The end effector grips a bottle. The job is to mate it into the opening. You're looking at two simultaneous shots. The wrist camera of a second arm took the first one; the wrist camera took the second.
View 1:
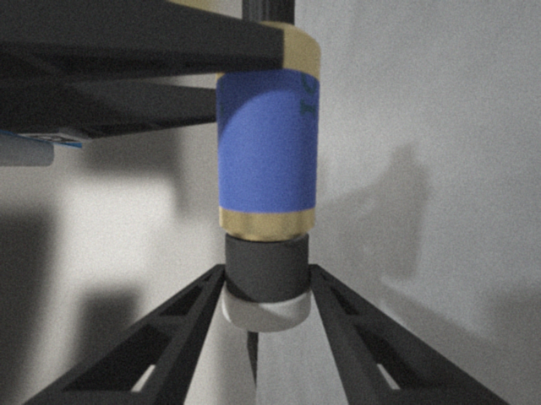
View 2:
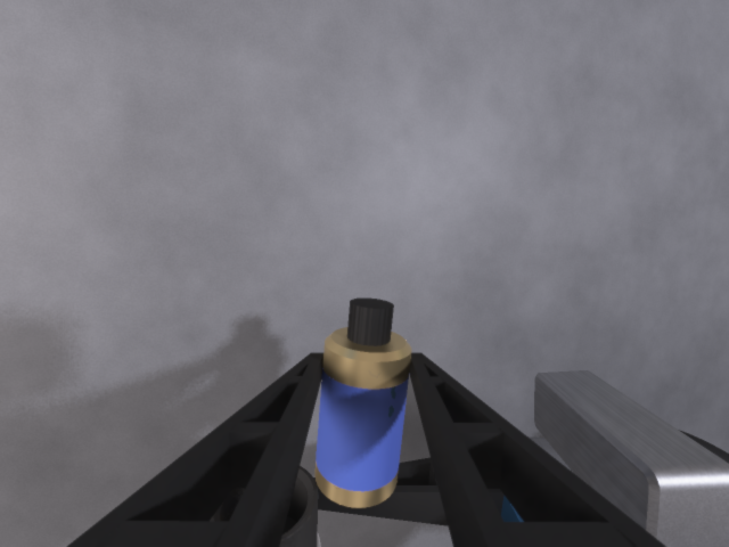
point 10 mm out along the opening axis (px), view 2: (265, 472)
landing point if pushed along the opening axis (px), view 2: (354, 500)
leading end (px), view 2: (355, 477)
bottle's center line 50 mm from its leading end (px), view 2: (368, 343)

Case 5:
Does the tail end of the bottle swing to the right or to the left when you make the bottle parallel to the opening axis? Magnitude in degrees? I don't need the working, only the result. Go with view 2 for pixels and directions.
left, 2.7 degrees
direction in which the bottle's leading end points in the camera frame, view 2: [-0.09, 0.99, 0.14]
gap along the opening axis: 9 mm
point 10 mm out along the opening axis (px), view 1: (267, 210)

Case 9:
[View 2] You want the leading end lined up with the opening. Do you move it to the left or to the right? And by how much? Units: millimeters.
left, 32 mm
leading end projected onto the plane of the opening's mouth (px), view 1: (267, 256)

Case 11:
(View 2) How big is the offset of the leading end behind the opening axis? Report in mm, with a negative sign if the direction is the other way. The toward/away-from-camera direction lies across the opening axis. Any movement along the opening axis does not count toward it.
-5

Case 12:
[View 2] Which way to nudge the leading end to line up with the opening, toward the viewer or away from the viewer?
away
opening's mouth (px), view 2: (265, 497)
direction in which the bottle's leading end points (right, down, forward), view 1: [-0.01, 0.99, 0.15]
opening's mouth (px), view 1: (267, 232)
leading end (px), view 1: (267, 228)

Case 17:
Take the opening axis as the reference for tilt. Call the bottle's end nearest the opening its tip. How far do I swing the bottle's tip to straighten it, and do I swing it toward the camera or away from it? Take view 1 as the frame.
2.7°, toward the camera

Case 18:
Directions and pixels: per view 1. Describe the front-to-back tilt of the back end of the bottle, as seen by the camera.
Leaning toward the camera
